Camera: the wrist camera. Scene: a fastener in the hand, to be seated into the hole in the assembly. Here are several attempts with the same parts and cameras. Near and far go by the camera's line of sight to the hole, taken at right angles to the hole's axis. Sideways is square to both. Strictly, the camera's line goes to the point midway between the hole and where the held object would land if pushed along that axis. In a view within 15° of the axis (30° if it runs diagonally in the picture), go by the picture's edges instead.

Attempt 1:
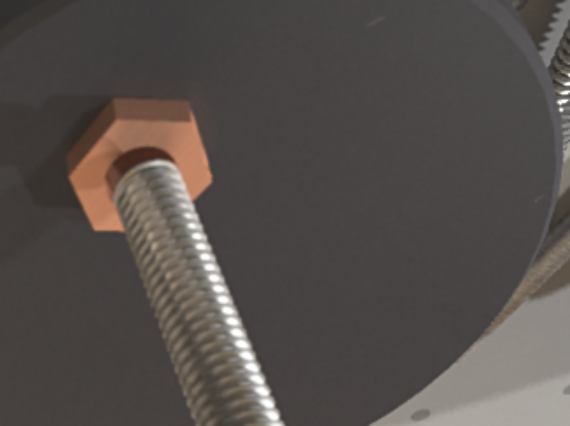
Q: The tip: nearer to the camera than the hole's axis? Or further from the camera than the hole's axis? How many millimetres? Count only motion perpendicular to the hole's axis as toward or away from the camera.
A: 1.9 mm nearer
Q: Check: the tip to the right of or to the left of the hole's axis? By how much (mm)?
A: 0.4 mm right
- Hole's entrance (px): (140, 179)
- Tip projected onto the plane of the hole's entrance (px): (142, 164)

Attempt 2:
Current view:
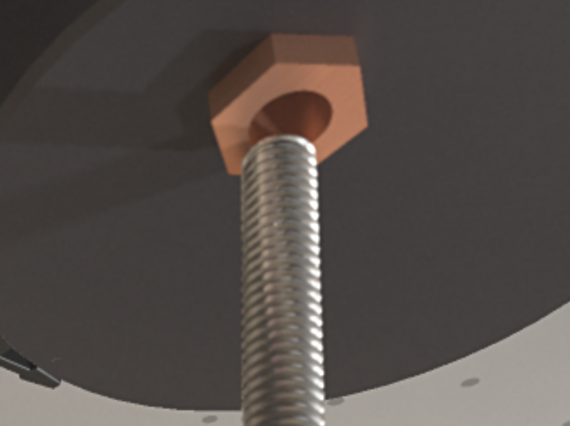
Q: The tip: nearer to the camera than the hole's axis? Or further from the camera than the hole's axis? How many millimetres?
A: 4.1 mm further
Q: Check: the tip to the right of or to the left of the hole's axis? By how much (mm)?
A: 1.7 mm left
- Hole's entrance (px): (289, 123)
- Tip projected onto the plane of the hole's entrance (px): (277, 156)

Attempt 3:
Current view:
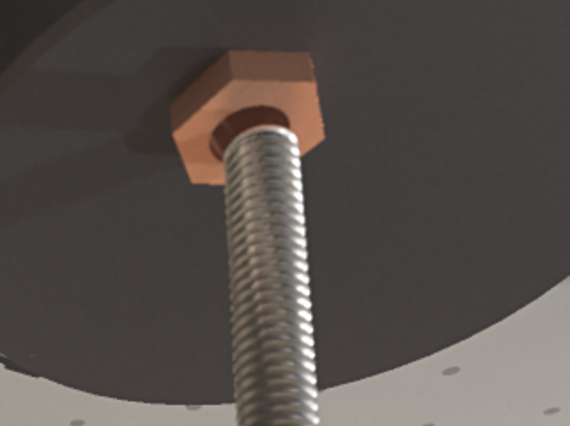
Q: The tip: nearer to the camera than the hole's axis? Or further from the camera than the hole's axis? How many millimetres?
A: 1.0 mm further
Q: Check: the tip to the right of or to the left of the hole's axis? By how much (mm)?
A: 1.0 mm right
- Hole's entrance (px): (249, 136)
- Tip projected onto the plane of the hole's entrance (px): (259, 140)

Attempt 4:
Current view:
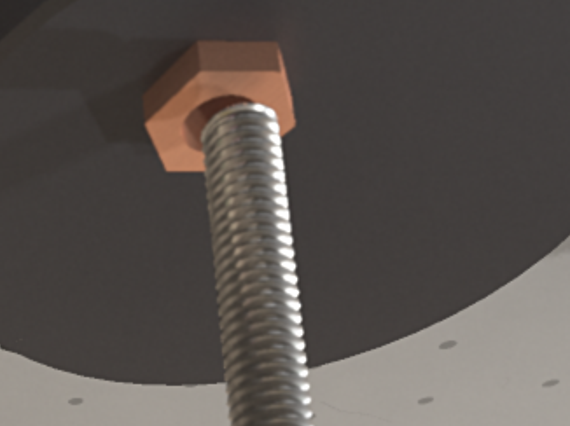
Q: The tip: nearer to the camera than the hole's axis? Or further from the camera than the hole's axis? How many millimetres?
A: 3.6 mm nearer
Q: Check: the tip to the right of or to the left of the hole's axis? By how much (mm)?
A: 1.9 mm right
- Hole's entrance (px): (220, 124)
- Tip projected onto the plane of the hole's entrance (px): (235, 96)

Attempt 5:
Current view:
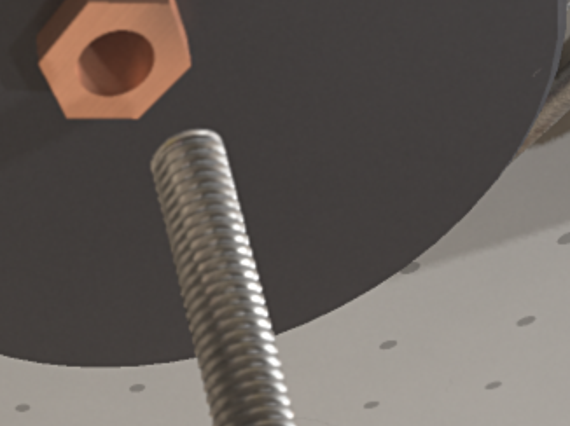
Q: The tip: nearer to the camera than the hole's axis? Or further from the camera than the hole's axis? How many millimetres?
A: 4.9 mm further
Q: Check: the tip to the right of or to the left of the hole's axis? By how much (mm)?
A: 6.2 mm right
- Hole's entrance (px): (115, 64)
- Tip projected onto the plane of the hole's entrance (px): (176, 84)

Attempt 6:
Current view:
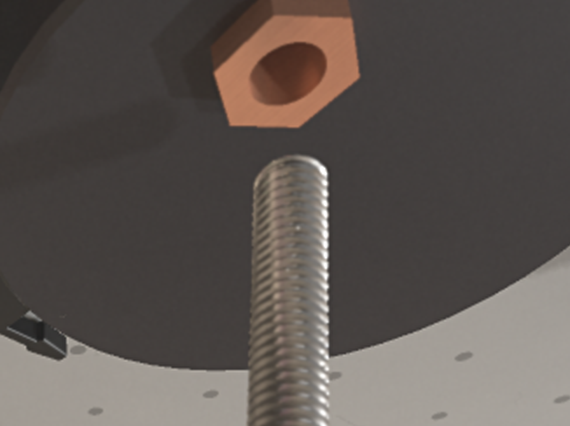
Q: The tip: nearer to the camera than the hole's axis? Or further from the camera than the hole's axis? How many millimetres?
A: 3.1 mm further
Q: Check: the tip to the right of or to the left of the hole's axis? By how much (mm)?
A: 1.5 mm left
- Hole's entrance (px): (287, 75)
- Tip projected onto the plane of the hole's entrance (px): (277, 100)

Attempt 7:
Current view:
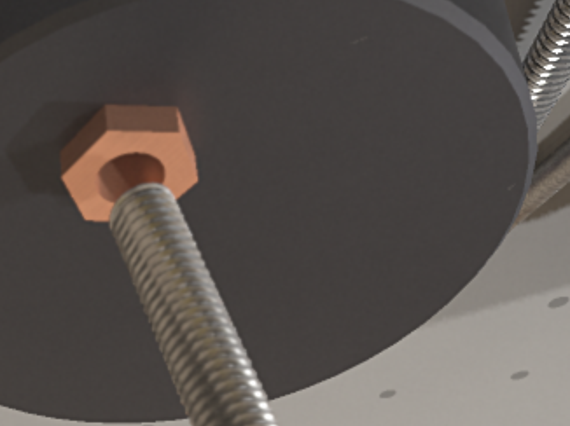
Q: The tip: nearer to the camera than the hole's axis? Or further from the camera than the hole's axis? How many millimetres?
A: 3.5 mm nearer
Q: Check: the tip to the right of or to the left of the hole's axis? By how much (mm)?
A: 0.9 mm right
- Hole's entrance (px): (130, 179)
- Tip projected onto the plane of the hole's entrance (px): (135, 156)

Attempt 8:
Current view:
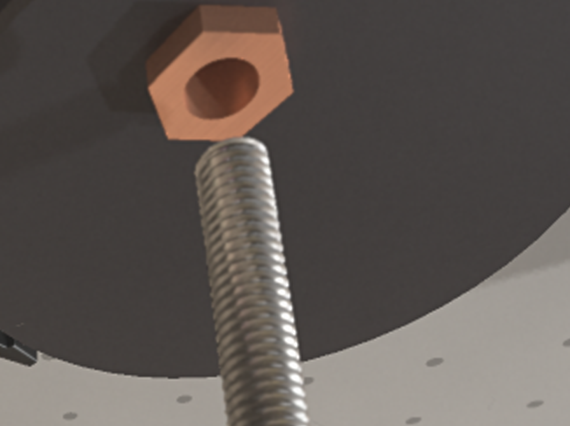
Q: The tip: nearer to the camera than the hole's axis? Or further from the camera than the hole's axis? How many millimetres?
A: 0.0 mm
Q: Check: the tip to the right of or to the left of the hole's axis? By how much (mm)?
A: 0.0 mm
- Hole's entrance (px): (220, 89)
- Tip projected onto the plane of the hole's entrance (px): (220, 89)
